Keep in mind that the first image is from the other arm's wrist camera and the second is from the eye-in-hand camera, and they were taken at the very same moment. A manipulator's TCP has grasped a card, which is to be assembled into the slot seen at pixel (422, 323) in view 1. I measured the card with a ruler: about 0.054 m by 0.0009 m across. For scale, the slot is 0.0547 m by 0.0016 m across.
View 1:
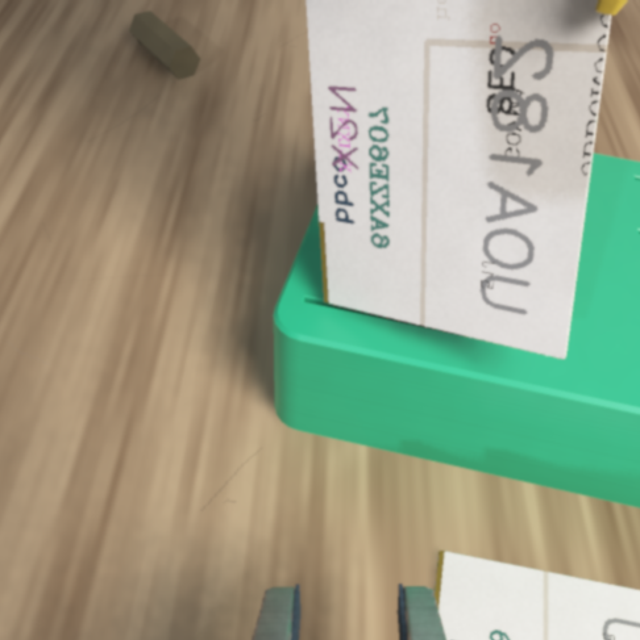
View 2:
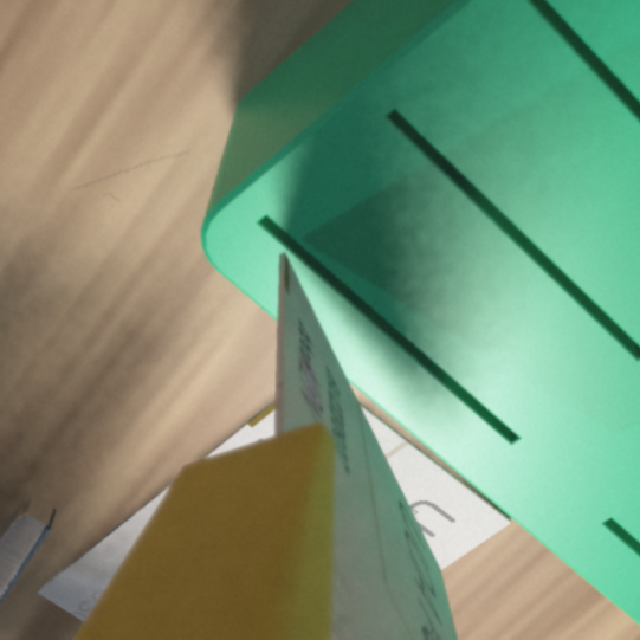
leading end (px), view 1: (435, 327)
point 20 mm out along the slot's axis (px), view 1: (437, 256)
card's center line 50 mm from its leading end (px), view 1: (441, 70)
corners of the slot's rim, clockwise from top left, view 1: (308, 296), (541, 346), (540, 351), (306, 301)
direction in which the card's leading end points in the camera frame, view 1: [0.03, 0.87, 0.50]
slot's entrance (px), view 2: (395, 335)
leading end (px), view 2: (362, 416)
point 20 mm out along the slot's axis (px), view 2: (392, 427)
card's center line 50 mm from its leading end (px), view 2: (389, 588)
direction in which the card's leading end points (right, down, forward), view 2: [-0.09, -0.19, 0.98]
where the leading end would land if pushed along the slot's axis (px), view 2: (365, 377)
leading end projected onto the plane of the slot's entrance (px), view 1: (428, 355)

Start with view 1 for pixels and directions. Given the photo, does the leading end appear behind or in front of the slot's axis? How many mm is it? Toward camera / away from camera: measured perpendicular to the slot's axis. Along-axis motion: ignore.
in front, 8.7 mm

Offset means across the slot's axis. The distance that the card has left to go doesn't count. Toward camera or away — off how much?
8.7 mm toward the camera.

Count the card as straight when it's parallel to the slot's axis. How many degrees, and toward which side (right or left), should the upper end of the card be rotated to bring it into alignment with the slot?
10° to the right

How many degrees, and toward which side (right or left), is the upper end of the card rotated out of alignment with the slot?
10° to the left

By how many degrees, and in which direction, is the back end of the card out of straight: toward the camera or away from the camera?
18°, away from the camera

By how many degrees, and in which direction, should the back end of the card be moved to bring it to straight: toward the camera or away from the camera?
18°, toward the camera

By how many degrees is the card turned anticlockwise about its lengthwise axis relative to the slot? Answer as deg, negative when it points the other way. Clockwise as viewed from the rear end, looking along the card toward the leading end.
-19

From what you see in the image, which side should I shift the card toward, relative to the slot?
The left

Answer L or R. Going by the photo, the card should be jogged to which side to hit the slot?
L
